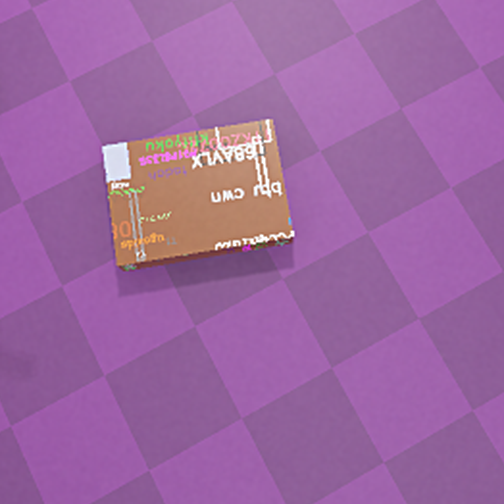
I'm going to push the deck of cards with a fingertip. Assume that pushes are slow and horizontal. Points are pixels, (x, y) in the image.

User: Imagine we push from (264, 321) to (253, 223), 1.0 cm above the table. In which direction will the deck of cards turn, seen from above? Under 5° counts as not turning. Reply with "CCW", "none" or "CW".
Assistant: CCW
